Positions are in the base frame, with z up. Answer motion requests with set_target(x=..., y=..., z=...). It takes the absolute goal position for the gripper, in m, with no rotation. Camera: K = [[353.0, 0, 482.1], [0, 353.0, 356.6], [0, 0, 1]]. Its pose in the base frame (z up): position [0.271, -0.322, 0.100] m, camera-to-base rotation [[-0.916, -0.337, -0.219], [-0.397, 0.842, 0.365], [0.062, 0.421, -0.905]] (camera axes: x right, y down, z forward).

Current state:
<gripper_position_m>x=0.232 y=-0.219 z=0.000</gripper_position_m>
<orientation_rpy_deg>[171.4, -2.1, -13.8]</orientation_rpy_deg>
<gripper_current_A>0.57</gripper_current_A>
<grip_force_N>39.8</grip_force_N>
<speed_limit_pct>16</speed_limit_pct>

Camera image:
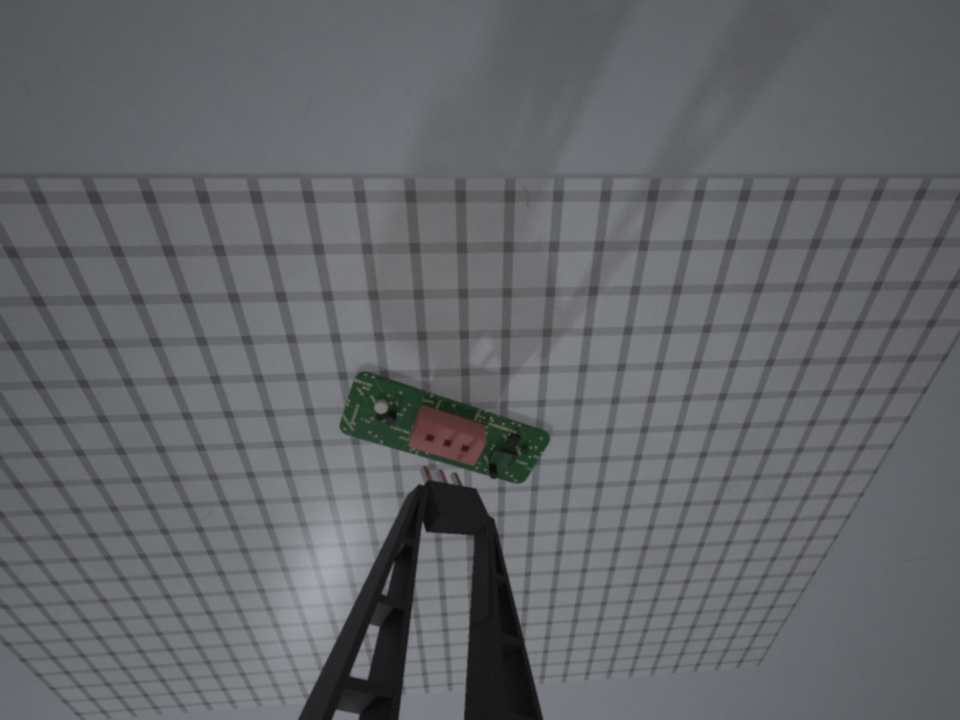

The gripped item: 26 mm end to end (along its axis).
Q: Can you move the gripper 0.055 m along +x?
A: set_target(x=0.287, y=-0.219, z=0.000)

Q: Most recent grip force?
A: 39.8 N

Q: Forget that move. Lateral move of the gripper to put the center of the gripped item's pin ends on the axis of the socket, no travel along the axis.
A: set_target(x=0.232, y=-0.229, z=0.000)
